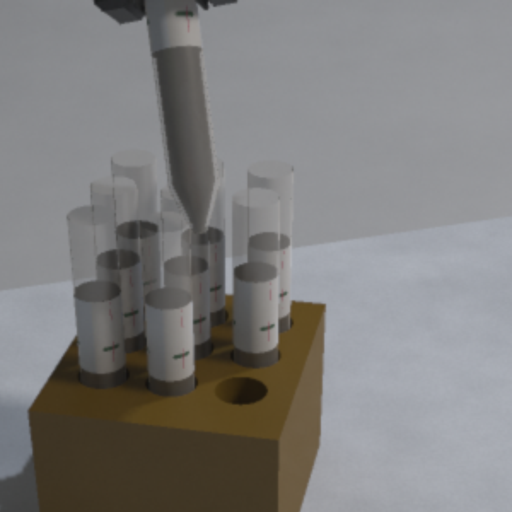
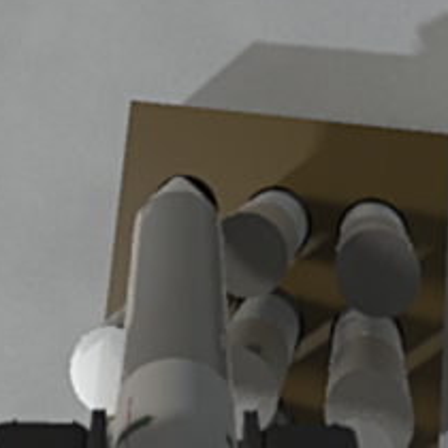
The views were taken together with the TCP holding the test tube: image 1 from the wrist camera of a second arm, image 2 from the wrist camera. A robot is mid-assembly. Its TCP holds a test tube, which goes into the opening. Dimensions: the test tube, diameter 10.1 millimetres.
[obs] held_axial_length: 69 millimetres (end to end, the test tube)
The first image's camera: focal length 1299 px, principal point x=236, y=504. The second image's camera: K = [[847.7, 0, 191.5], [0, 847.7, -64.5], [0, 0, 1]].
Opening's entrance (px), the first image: x=241, y=390
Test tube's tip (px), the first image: x=200, y=233
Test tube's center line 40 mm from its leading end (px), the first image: x=173, y=24
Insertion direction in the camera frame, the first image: [0.00, 0.80, 0.60]
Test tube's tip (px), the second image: x=178, y=186
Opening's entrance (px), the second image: x=184, y=210
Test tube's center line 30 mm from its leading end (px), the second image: x=175, y=366
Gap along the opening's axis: 39.9 mm
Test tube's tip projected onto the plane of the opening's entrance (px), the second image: x=227, y=171
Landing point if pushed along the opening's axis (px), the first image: x=204, y=404
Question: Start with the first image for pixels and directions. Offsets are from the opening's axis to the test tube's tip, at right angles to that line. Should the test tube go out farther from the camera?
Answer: Yes
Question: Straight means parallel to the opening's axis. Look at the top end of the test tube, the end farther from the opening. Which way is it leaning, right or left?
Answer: Left
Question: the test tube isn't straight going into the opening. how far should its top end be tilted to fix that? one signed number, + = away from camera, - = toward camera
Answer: -30°
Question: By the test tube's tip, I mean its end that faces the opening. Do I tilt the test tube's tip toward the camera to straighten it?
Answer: No.
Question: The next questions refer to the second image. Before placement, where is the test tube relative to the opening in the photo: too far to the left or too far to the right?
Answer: It's too far to the right.
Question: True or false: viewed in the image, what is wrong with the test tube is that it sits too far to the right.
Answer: True
